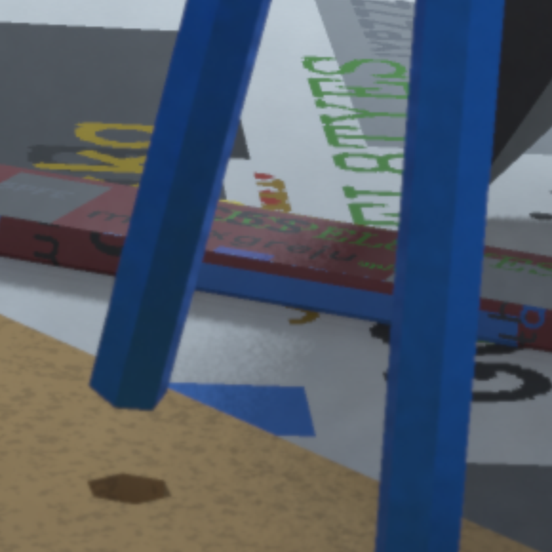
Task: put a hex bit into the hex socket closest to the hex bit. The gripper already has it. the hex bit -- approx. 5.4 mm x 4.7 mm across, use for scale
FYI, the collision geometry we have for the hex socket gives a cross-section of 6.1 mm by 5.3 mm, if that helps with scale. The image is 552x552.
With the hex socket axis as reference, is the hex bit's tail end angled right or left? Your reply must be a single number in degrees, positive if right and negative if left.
10
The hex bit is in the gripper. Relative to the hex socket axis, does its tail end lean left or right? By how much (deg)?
right, 10 degrees
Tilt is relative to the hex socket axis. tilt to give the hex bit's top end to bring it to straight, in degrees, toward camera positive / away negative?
-13°
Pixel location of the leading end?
[126, 392]
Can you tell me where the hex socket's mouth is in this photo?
[129, 488]
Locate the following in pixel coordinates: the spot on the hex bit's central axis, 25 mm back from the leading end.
[212, 64]
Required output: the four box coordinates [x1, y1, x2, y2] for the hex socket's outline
[87, 473, 170, 504]
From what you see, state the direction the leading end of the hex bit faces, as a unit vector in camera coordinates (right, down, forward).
[-0.28, 0.81, 0.51]
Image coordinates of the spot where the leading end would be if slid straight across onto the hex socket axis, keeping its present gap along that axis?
[133, 391]
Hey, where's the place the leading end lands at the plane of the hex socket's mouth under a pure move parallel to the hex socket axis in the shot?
[122, 490]
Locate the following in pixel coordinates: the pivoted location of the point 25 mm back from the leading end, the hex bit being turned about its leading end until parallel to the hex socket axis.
[143, 23]
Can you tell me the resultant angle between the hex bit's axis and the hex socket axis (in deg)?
17 degrees
